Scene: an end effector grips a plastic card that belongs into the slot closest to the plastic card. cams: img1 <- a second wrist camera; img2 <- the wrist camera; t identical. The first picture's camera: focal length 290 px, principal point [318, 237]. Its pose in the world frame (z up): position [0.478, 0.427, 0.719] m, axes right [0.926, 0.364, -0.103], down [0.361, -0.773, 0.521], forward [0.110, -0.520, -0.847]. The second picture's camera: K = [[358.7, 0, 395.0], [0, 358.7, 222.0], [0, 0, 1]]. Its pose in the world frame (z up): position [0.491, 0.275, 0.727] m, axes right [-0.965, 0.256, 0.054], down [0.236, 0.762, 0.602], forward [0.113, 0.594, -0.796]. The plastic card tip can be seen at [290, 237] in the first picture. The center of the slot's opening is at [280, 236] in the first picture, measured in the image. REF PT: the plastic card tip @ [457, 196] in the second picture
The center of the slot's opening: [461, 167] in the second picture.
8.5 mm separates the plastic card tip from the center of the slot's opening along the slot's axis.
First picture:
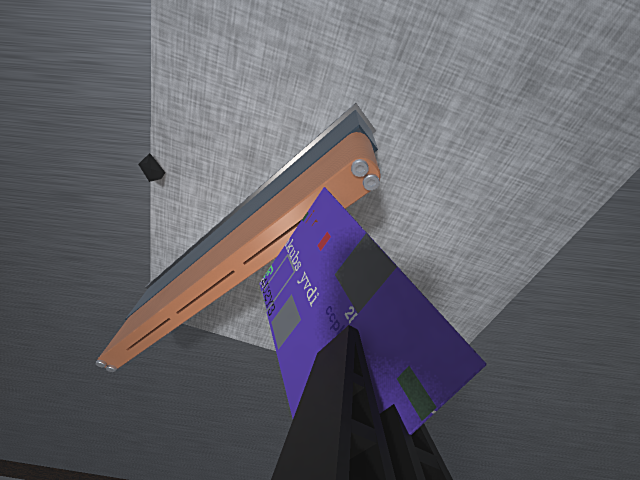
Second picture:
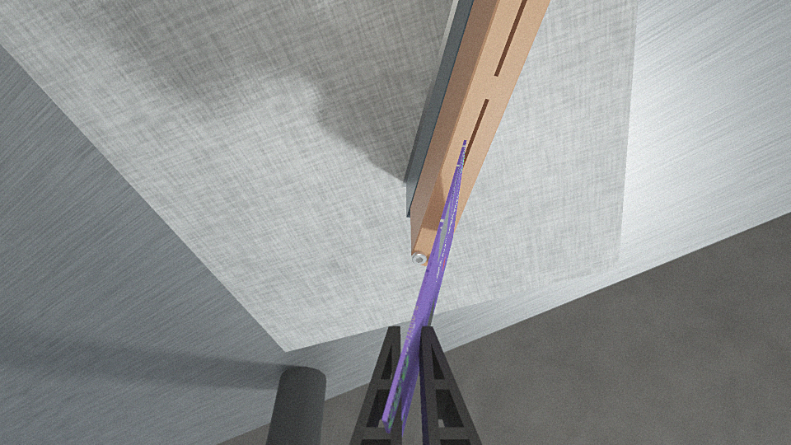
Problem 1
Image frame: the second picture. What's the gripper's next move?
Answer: Tilt the plastic card's rear end 19.9° right and 9.2° to the near side, pivoting on its tip. Roll it 12.9° clockwise, as seen from its rear end. Move the plastic card 4.2 mm right and 7.1 mm to the near side. Then guide it straight in.

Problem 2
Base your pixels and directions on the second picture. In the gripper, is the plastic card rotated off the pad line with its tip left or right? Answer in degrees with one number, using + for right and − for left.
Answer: 17.0
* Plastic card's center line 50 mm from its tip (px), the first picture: [330, 321]
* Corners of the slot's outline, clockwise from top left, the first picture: [243, 262], [321, 204], [323, 206], [245, 264]
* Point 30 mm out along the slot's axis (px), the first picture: [268, 280]
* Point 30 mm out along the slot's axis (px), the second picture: [473, 210]
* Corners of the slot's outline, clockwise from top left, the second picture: [484, 100], [488, 101], [443, 220], [439, 220]
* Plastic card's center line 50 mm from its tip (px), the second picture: [426, 311]
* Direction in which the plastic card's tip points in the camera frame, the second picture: [0.29, -0.75, 0.60]
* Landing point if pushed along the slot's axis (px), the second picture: [455, 185]
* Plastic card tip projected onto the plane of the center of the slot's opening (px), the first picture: [292, 227]

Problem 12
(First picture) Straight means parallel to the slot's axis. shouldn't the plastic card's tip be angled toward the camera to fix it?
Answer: yes
